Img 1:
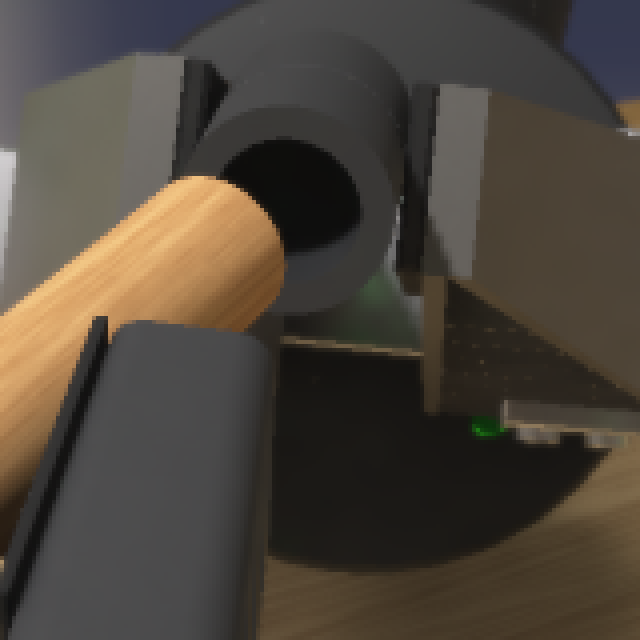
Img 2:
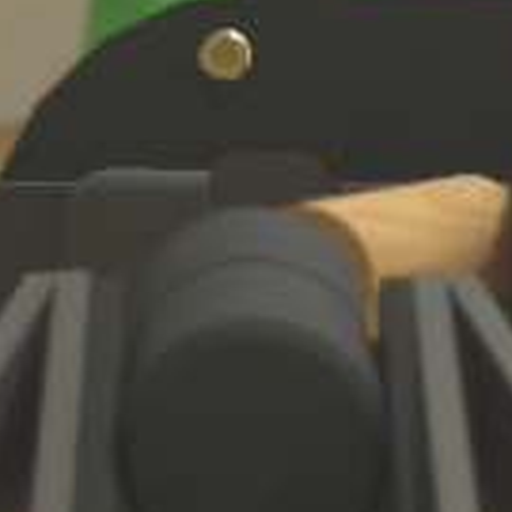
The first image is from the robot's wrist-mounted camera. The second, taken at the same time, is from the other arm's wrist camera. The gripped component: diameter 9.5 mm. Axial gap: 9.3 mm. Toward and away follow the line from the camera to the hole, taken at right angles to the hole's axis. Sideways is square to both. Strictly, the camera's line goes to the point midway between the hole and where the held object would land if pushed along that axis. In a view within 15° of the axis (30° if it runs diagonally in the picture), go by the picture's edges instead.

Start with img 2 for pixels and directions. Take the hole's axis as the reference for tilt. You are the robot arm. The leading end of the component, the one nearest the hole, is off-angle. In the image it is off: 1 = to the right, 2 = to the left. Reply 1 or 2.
2
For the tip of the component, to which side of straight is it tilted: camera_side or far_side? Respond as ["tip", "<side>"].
["tip", "camera_side"]
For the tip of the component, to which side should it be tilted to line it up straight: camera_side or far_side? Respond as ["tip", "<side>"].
["tip", "far_side"]
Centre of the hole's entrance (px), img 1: (286, 211)
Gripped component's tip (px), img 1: (214, 249)
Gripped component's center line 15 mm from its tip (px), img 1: (87, 359)
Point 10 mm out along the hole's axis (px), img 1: (268, 259)
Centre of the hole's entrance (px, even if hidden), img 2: (249, 324)
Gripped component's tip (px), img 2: (301, 282)
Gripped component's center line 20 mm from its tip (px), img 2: (390, 259)
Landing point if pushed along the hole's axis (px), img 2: (305, 323)
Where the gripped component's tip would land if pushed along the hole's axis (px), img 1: (234, 205)
